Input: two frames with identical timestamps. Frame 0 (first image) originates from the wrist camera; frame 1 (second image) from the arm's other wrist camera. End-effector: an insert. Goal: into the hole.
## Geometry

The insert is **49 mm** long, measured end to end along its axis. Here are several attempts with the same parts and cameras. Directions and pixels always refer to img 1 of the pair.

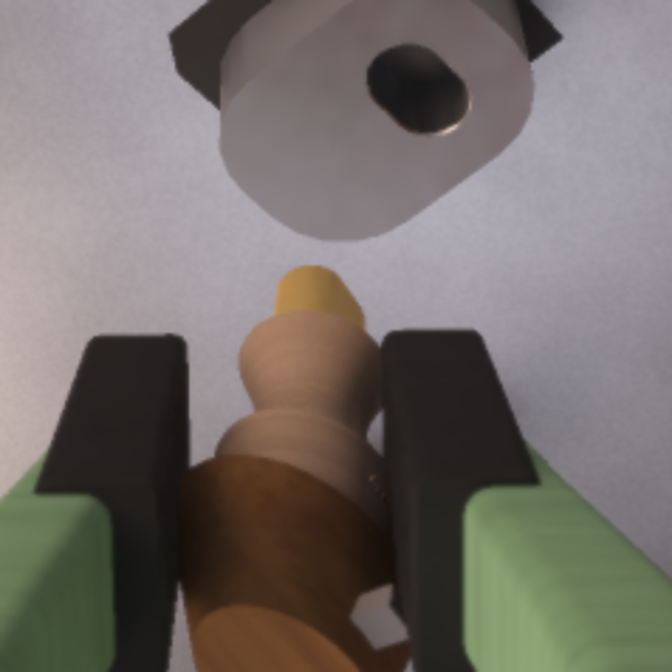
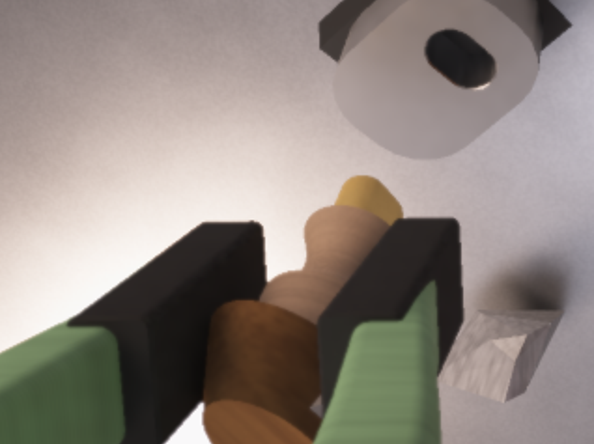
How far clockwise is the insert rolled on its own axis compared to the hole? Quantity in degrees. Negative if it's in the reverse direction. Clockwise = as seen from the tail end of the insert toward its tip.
12

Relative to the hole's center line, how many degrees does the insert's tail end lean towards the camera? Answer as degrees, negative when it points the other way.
0
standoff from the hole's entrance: 25 mm

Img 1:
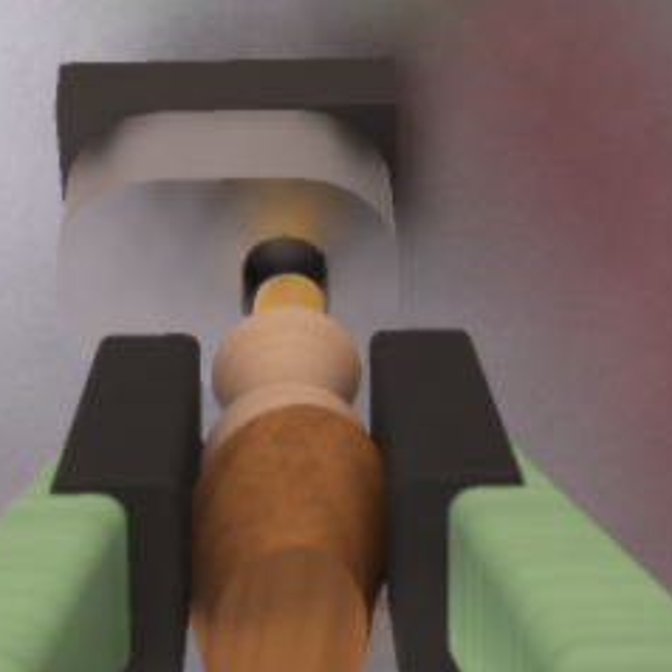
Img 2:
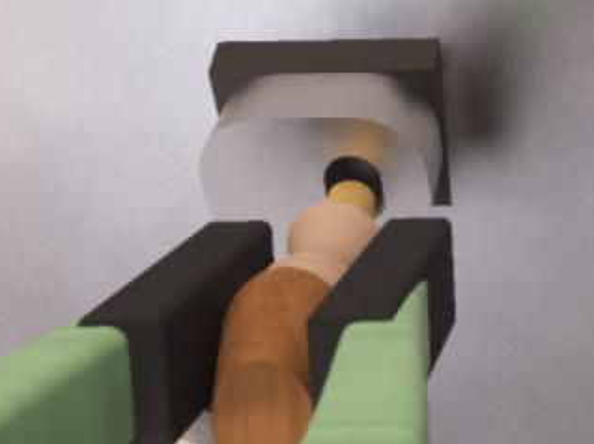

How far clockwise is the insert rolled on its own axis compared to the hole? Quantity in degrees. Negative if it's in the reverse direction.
9

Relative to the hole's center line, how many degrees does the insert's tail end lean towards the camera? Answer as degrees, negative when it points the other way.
4
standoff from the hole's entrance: 3 mm

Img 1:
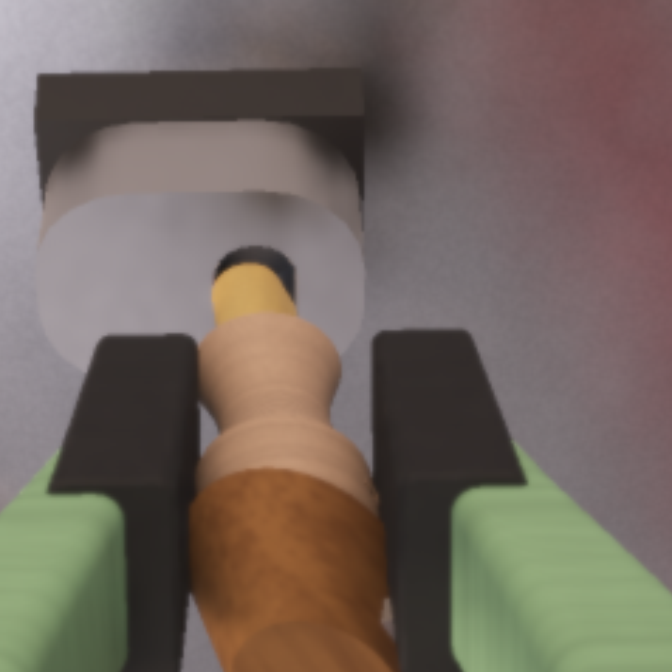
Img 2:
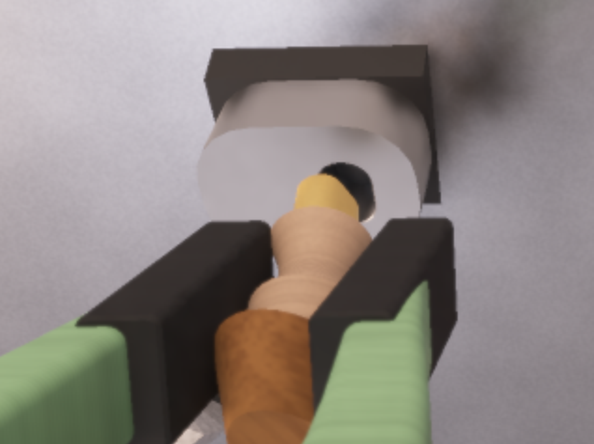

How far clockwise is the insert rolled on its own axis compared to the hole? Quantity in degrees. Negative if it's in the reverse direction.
-23

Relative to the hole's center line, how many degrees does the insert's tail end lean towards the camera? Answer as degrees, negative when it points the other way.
-3
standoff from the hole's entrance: 9 mm

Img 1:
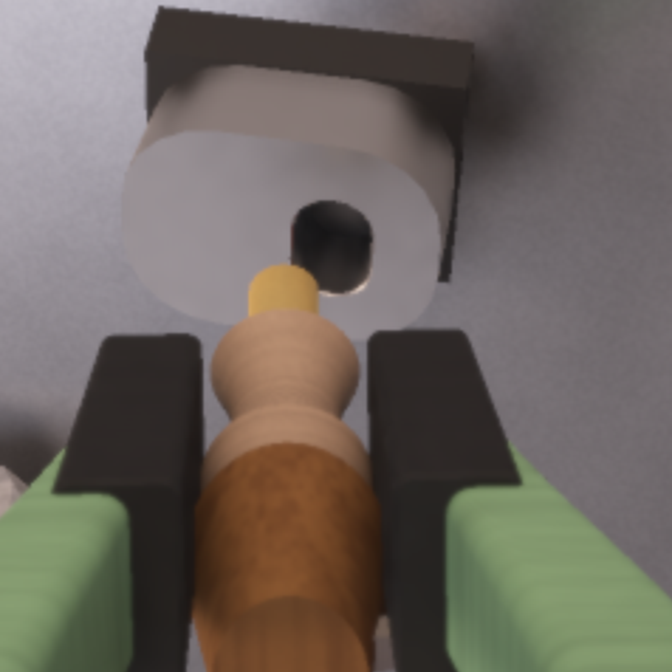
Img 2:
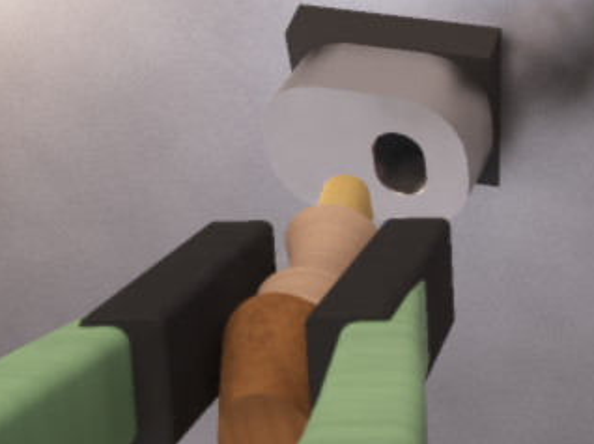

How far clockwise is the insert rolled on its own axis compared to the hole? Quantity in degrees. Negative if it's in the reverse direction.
-2

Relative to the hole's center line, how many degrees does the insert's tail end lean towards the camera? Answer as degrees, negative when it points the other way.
3
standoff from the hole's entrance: 14 mm
